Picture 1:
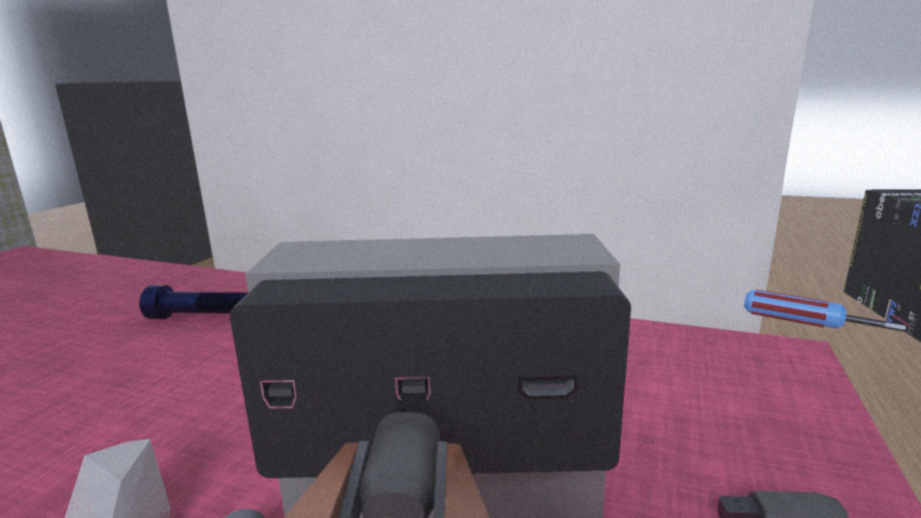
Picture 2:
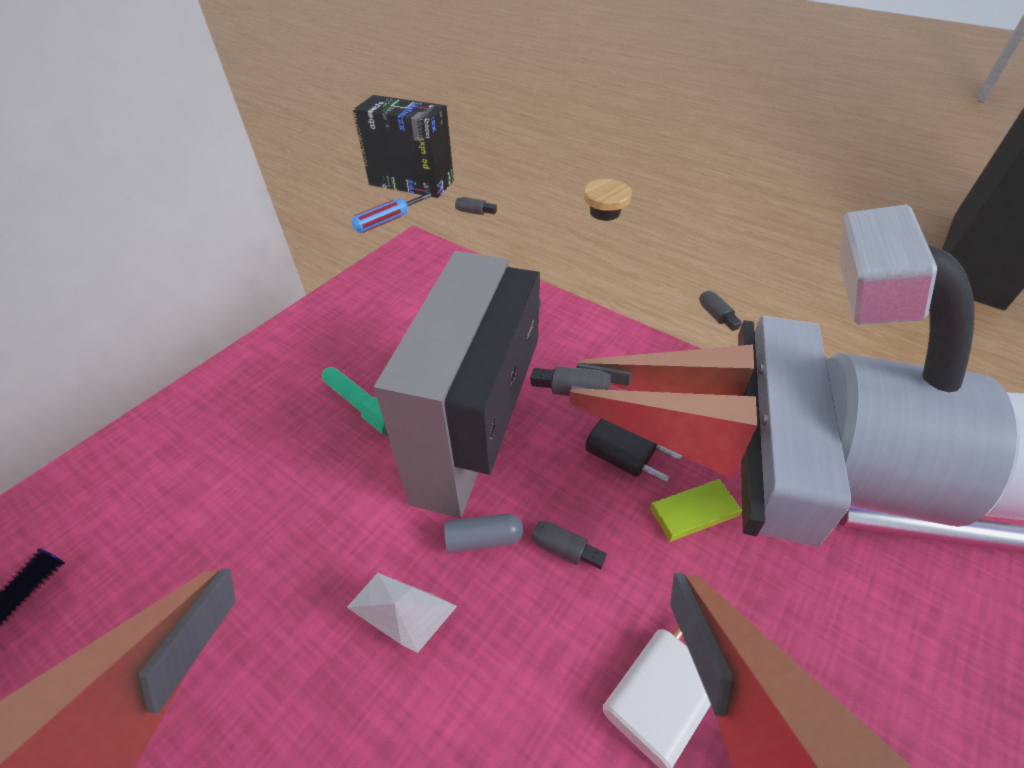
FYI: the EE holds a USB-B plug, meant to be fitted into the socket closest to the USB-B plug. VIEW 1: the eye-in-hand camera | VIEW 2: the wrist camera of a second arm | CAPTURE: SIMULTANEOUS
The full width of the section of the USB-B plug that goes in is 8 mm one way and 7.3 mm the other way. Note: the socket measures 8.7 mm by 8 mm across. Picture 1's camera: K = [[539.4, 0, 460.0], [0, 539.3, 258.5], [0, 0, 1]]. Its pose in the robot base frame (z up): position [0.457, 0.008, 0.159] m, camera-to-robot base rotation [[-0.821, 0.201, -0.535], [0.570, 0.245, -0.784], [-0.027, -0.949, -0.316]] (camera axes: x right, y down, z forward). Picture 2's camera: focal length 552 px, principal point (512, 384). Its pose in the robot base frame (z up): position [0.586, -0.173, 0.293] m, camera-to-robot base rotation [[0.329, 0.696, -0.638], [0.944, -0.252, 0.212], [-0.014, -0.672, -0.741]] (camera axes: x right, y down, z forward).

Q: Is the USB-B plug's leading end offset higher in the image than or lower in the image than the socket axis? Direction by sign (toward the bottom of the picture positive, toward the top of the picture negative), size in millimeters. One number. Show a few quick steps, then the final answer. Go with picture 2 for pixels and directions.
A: Tip at (532, 377), socket at (513, 375)
Gap along the axis ≈ 10.3 mm
Pushed straight in, it lands at (513, 374)
Its miss has a component of 1.2 px toward the top of the picture
Scale that way ≈ 1.87 px/mm
Offset = 1.2 / 1.87 = 0.6 mm
Final answer: -0.6
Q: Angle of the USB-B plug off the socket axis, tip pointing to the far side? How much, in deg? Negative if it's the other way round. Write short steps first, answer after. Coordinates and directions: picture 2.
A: If it were straight, the USB-B plug would be seen about 81° from end-on
It's seen about 76° from end-on
Its tail end leans 81 - 76 = 5° to the near side, so its tip points to the far side
Final answer: 5
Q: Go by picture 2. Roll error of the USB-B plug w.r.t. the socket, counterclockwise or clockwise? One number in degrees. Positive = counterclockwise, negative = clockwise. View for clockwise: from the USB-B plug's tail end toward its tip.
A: -2
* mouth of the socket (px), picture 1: (413, 391)
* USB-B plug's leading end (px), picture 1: (412, 412)
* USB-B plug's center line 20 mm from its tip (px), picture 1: (405, 454)
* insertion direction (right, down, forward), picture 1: [0.00, -0.32, 0.95]
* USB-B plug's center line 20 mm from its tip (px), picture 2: (569, 381)
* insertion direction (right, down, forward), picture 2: [-0.96, -0.19, 0.19]
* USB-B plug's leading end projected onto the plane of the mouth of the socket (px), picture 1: (416, 390)
